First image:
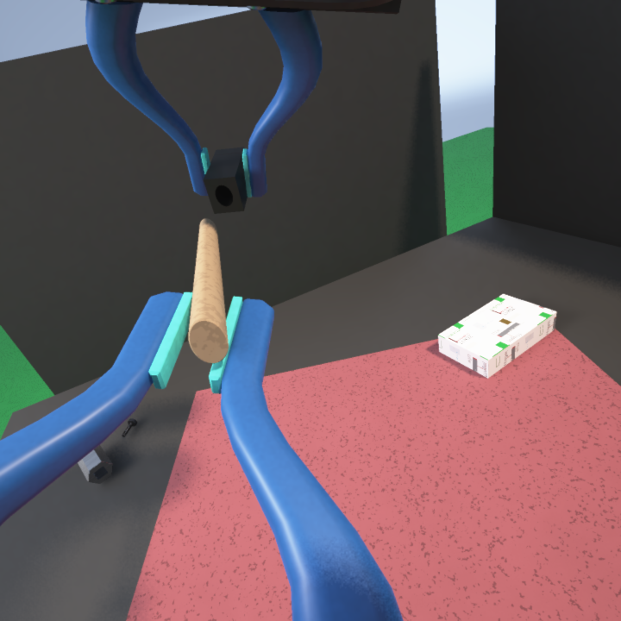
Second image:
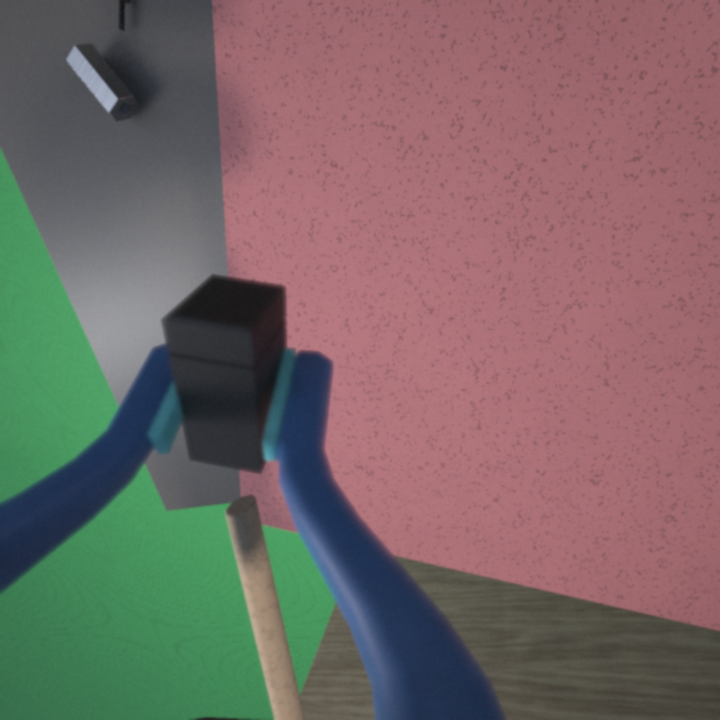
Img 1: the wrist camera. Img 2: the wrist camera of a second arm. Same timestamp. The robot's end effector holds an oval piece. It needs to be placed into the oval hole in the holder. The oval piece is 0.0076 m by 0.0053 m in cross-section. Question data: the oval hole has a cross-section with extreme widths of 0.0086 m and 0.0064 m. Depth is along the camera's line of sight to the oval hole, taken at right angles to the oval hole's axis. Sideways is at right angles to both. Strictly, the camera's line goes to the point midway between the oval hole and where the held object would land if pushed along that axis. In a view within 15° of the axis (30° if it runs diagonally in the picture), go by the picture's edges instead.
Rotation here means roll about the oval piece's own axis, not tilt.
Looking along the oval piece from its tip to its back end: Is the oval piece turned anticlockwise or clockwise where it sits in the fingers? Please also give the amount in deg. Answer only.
19.8° clockwise
